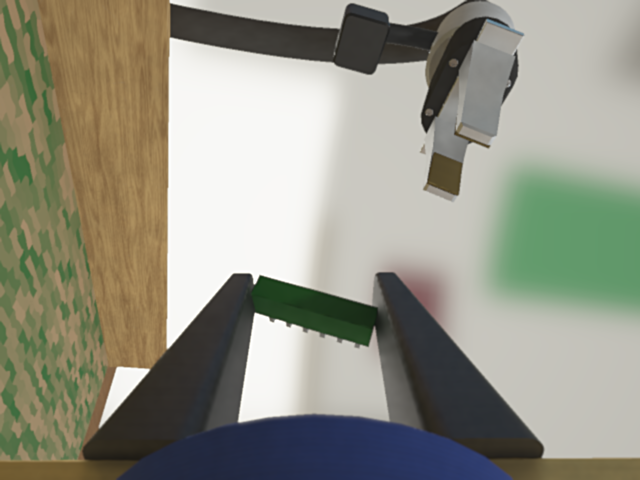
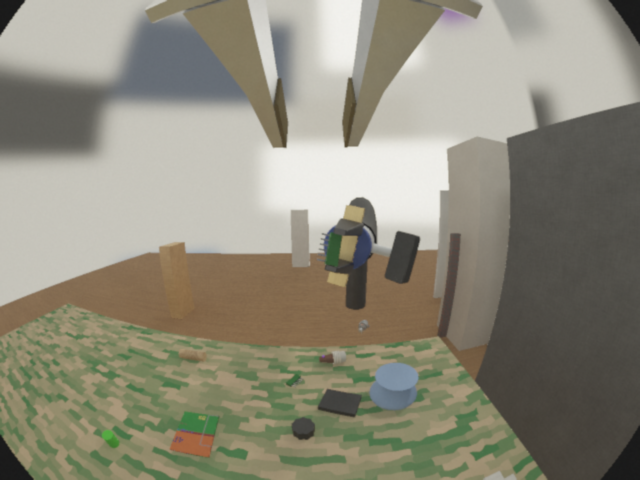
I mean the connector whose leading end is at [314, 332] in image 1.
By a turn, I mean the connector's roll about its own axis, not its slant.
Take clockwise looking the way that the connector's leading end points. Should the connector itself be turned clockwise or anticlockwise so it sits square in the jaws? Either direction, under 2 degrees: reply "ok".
anticlockwise
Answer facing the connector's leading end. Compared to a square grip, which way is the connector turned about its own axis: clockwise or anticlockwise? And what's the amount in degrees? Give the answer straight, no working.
18 degrees anticlockwise
